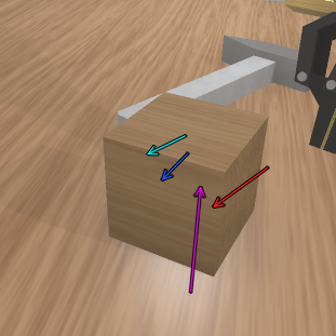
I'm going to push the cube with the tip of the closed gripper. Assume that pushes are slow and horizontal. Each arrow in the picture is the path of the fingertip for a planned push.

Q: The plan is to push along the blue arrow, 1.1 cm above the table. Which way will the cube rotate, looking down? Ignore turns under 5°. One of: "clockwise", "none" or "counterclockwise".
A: counterclockwise
